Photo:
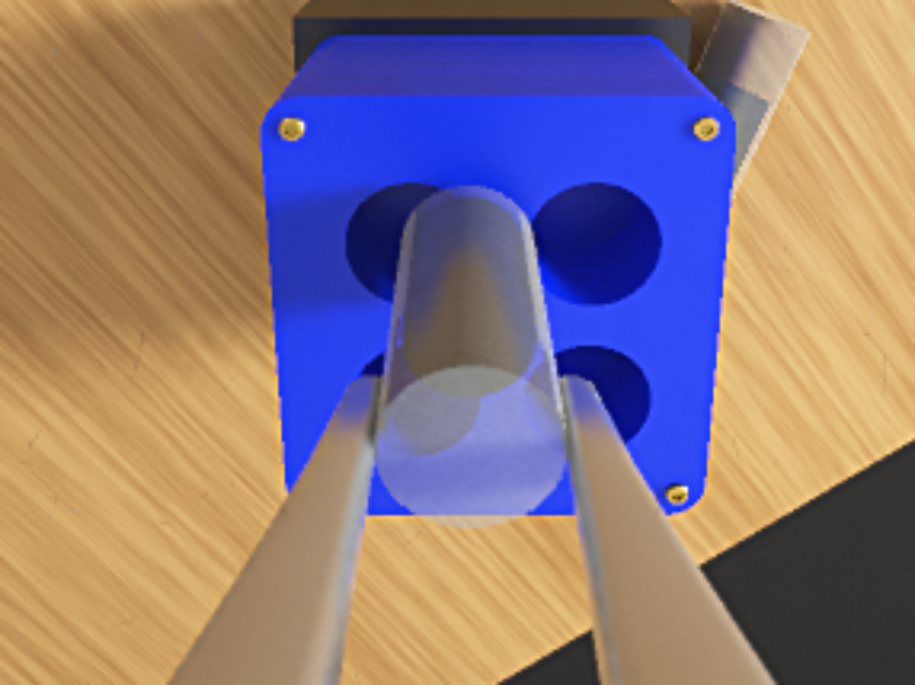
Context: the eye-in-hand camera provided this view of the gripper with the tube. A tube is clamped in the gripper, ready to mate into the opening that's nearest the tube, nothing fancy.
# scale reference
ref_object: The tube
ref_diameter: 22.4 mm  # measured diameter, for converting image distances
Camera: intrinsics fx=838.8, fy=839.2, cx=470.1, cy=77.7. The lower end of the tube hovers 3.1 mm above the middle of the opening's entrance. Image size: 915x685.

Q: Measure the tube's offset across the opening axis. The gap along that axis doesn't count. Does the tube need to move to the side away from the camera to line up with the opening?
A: Yes
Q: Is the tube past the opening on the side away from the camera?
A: No
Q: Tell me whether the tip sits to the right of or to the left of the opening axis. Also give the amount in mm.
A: right, 9 mm
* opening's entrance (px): (412, 245)
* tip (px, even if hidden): (467, 243)
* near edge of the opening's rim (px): (416, 182)
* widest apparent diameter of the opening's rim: 136 px
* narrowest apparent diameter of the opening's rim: 123 px
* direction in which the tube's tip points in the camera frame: [-0.01, -0.29, 0.96]
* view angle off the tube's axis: 28°
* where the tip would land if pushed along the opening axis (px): (467, 234)
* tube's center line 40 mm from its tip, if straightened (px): (466, 388)
